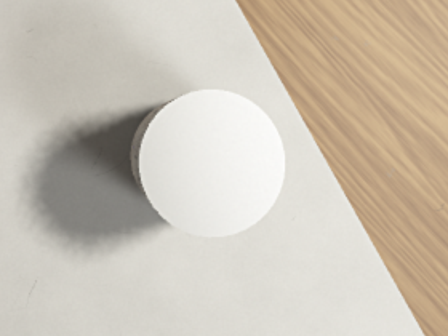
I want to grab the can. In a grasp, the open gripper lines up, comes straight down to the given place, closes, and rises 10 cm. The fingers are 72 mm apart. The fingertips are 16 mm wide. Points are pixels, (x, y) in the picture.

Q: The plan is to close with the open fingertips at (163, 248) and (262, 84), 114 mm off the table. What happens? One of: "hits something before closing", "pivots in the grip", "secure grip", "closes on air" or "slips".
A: secure grip
